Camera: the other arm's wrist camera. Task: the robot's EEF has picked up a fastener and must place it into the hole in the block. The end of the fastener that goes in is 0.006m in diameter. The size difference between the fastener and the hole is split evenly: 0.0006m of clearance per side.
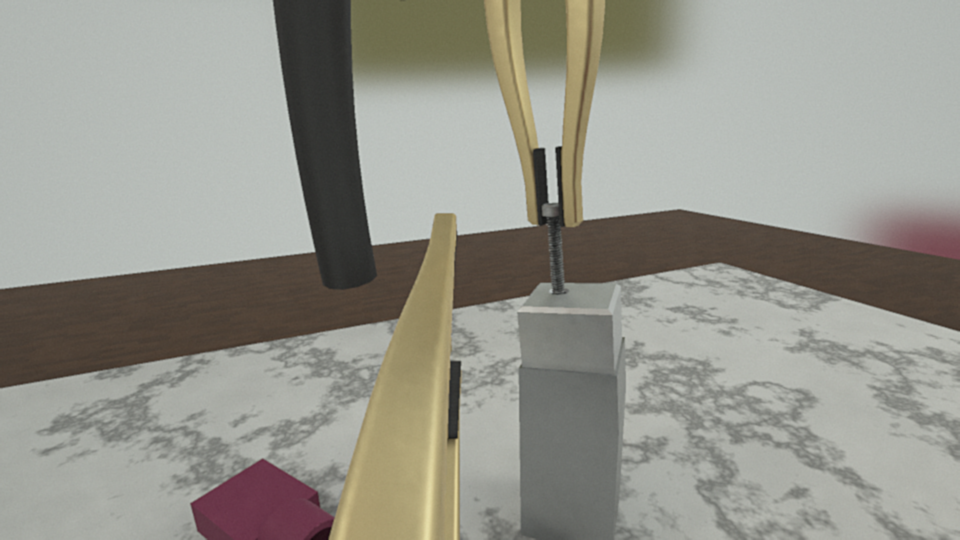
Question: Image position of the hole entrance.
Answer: (559, 291)
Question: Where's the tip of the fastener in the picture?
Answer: (558, 291)
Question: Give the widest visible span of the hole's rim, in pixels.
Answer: 16 px
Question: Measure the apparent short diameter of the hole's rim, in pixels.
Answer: 5 px
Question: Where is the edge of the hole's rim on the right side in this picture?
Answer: (567, 290)
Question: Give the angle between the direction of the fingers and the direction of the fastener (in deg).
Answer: 0°
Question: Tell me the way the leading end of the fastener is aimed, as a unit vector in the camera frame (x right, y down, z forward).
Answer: [0.10, 0.96, 0.26]
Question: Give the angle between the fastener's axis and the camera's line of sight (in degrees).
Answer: 72°
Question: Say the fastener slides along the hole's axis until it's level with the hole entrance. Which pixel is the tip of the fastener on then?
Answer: (558, 291)
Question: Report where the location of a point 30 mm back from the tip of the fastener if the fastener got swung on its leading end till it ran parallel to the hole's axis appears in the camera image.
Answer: (554, 225)
